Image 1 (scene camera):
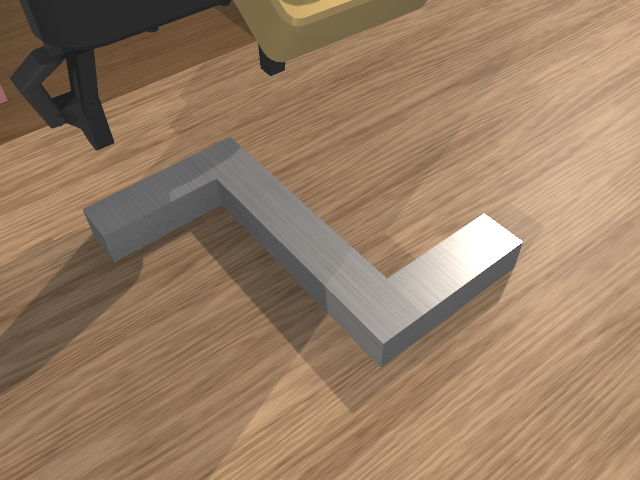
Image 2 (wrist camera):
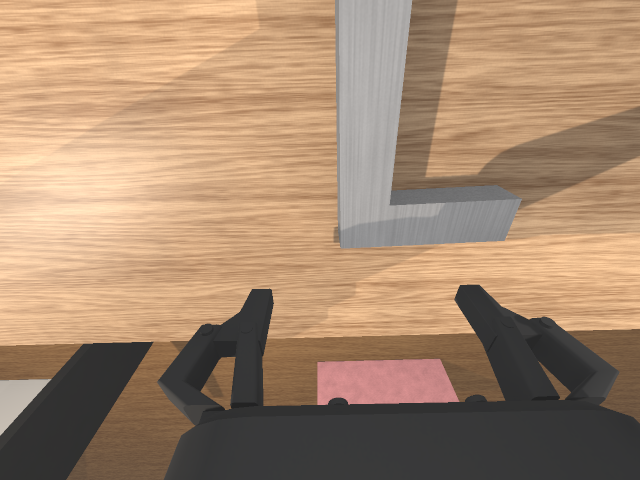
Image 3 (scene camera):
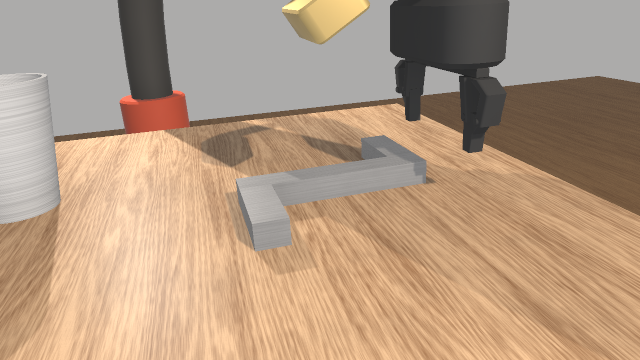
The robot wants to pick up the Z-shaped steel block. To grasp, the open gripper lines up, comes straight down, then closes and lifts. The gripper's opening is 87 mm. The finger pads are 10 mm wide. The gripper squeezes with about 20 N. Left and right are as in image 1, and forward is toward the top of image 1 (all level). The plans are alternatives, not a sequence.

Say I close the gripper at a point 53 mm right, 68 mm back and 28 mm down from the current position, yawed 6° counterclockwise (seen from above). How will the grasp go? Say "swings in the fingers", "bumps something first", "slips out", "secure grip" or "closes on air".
secure grip

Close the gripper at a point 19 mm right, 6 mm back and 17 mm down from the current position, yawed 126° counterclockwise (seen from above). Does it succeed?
No

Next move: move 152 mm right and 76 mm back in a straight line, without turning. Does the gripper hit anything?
No.

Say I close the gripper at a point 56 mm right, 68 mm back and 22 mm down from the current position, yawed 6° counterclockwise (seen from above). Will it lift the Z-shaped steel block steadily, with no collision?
Yes.
